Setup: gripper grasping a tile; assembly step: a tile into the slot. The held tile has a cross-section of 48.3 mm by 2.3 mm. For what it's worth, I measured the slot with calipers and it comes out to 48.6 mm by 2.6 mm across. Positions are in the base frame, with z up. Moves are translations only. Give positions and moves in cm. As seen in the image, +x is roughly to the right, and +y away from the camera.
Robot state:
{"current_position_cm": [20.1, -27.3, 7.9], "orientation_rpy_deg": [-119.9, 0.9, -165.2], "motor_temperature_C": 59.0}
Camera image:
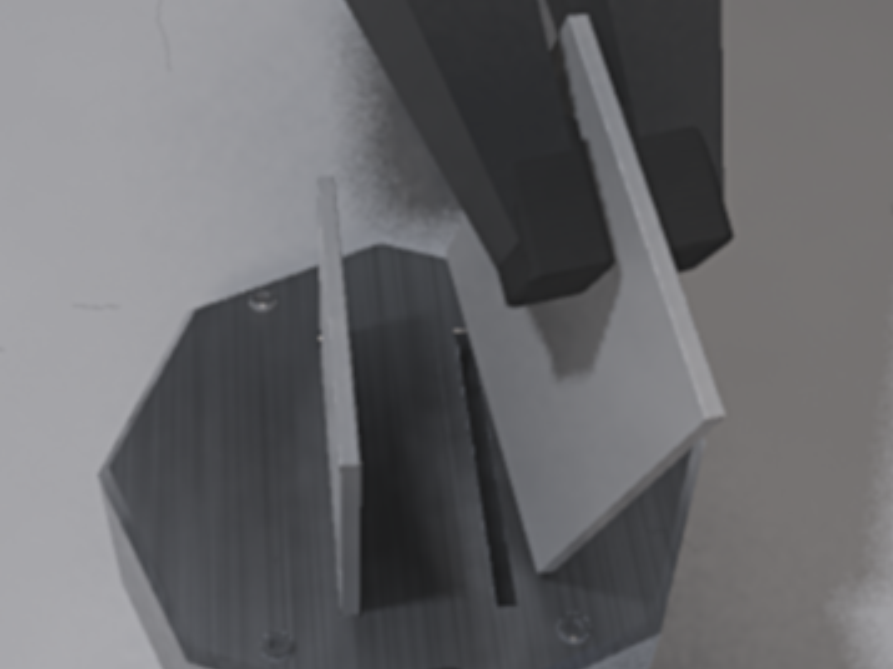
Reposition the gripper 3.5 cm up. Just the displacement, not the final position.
[0.0, 0.0, 3.5]

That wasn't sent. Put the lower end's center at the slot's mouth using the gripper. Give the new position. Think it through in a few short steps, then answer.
Now at [20.1, -27.3, 7.9]
Move by [-0.1, -0.2, -0.9]
x: 20.1 - 0.1 = 20.0
y: -27.3 - 0.2 = -27.5
z: 7.9 - 0.9 = 7.0
So: [20.0, -27.5, 7.0]
